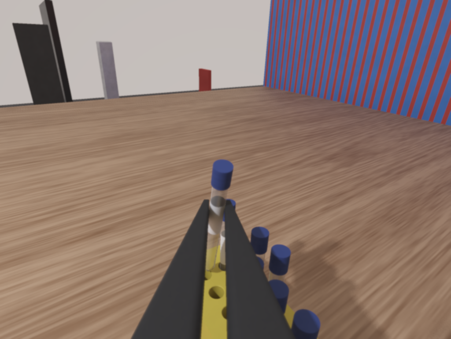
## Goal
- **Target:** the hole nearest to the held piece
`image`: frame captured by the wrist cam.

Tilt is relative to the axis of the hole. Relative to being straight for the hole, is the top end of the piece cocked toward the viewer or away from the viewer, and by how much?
Toward the viewer, 16°

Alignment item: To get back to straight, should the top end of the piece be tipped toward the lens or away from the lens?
The top end should be tipped 16° away from the lens.

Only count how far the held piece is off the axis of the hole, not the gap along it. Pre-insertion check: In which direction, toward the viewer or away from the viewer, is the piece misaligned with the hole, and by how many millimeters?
Away from the viewer, 2.1 mm

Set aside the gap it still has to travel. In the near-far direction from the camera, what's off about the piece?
It's too far from the camera.

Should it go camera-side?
Yes.

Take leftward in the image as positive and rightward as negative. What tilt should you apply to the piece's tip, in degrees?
-4°

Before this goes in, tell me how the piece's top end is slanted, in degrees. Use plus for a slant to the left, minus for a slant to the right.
-4°

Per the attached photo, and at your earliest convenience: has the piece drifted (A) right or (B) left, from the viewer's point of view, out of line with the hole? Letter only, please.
A

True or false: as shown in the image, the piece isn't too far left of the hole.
True
